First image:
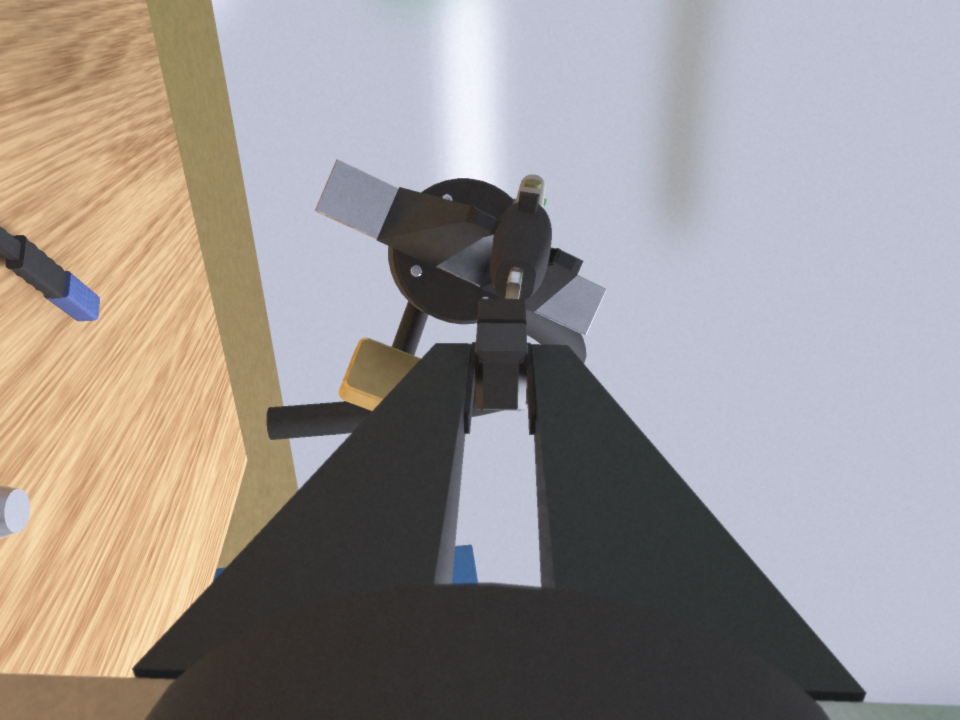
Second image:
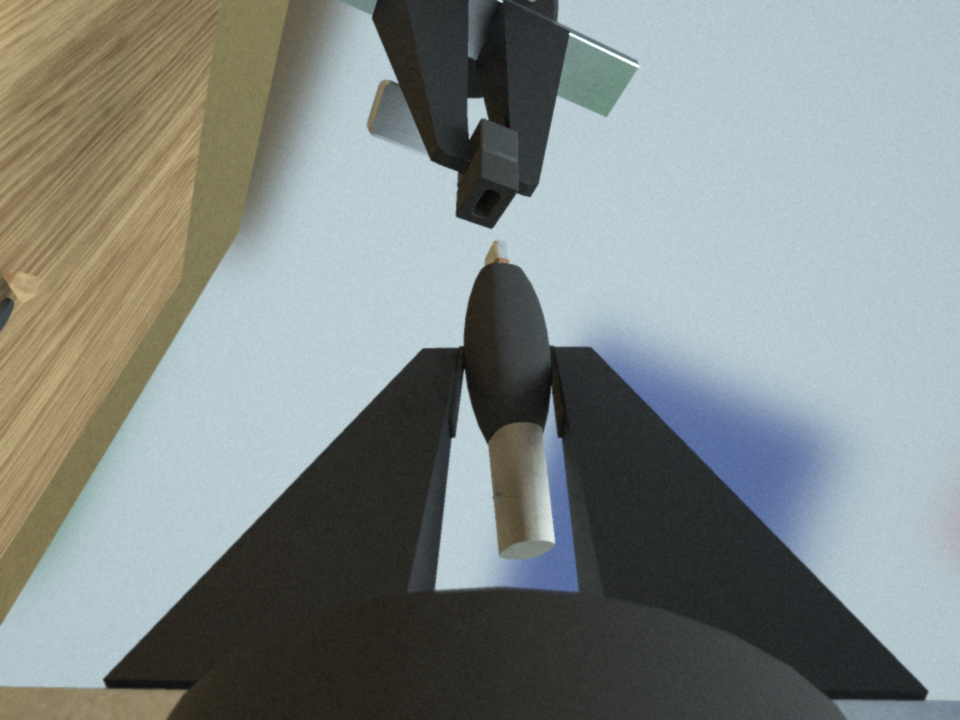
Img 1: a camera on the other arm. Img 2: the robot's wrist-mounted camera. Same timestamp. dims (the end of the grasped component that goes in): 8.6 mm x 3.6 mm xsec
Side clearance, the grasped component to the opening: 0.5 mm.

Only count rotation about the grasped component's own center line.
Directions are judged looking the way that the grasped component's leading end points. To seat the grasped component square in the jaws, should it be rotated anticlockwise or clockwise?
Anticlockwise
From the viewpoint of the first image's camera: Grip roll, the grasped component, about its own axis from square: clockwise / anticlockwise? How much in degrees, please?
Anticlockwise, 21°
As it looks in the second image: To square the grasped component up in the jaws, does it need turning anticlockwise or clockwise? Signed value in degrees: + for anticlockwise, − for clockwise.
21
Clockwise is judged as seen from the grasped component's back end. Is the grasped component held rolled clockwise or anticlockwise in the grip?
Clockwise
